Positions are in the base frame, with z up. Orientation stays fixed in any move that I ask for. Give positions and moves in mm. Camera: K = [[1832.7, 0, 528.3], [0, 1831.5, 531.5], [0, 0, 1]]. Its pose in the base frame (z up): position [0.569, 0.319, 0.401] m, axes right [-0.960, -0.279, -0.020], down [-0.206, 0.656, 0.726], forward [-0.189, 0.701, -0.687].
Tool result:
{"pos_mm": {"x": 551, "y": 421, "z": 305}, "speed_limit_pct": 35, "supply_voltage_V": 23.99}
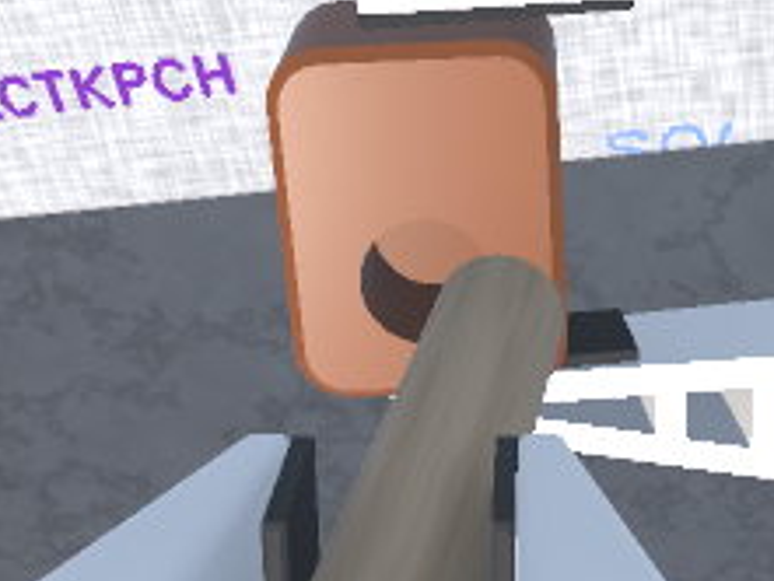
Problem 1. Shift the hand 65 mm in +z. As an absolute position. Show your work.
Now at {"x": 551, "y": 421, "z": 305}
Move by {"x": 0, "y": 0, "z": 65}
x: 551 + 0 = 551
y: 421 + 0 = 421
z: 305 + 65 = 370
Answer: {"x": 551, "y": 421, "z": 370}
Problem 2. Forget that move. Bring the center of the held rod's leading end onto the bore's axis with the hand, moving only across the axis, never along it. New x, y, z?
{"x": 559, "y": 421, "z": 304}
